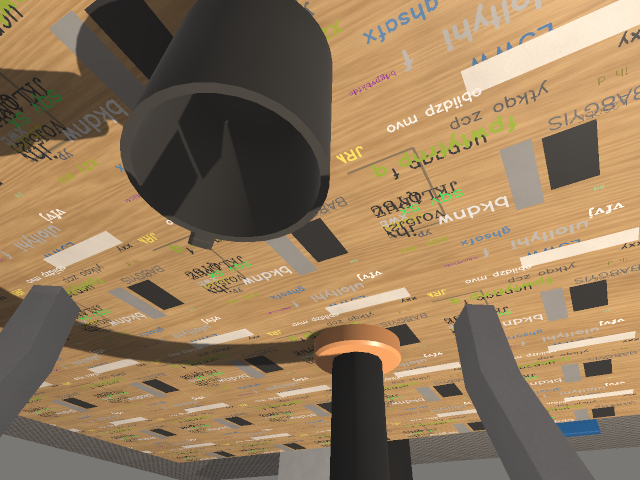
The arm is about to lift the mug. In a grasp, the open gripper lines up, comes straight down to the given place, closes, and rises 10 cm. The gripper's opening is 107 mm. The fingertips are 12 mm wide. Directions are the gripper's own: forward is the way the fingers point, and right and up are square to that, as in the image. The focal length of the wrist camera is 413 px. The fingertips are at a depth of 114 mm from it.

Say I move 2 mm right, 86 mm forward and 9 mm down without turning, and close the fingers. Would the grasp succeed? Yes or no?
No
